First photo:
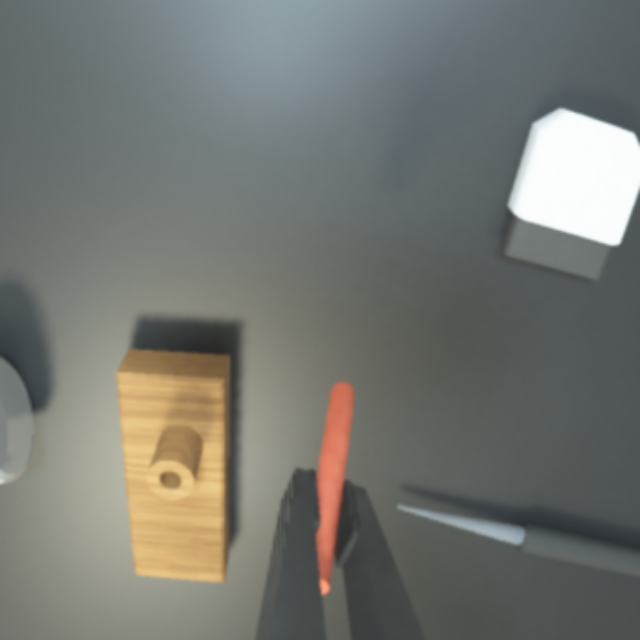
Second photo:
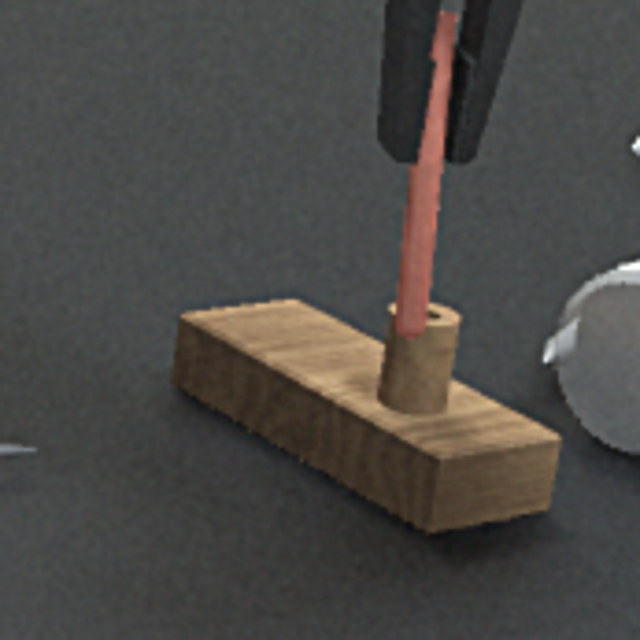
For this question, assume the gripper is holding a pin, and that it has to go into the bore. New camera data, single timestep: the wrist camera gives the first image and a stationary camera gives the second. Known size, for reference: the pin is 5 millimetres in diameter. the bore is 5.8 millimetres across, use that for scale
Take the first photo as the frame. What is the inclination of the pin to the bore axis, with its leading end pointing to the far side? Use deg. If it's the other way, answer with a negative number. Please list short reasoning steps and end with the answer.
If it were straight, the pin would be seen about 29° from end-on
It's seen about 39° from end-on
Its tail end leans 39 - 29 = 10° to the far side, so its leading end points to the near side
=> -10

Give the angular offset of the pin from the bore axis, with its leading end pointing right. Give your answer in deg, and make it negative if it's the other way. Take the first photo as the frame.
+4

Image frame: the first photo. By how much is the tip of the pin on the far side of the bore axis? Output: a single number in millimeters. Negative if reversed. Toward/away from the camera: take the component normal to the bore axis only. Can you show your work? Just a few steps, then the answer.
The first photo: leading end at [343, 386], bore at [170, 480]
The second photo: leading end at [408, 339], bore at [425, 313]
Let g be the gap along the axis, d the offset away from the first photo's camera, and s the offset to the right in the first photo
s ≈ 36.4 mm
In the first photo it looks -29.1 mm out along the axis: 0.62 g + 0.77 d - 0.12 s = -29.1
In the second photo it looks -4.4 mm out along the axis: 0.95 g + 0.24 d - 0.19 s = -4.4
Solving: g = 13.5 mm, d = -43.0 mm
=> -43.0

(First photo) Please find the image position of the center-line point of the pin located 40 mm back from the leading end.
[322, 532]

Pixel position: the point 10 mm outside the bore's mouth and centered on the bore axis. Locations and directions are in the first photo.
[163, 504]

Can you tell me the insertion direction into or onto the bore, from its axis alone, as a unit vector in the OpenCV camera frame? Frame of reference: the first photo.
[0.06, -0.45, 0.89]

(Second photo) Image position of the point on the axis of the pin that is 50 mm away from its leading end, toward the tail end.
[439, 22]

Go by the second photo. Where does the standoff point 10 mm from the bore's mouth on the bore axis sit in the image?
[433, 259]

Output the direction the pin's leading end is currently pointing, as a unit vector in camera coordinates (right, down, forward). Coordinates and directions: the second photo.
[-0.09, 1.00, 0.02]

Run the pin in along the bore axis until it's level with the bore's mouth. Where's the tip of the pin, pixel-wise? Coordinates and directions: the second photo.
[396, 418]

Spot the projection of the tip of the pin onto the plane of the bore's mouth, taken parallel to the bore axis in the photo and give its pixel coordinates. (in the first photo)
[342, 358]

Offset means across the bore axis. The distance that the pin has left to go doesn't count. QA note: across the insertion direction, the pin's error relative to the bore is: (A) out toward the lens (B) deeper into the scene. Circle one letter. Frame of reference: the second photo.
A

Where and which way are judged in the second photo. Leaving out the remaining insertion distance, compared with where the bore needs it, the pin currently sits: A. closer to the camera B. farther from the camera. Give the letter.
A
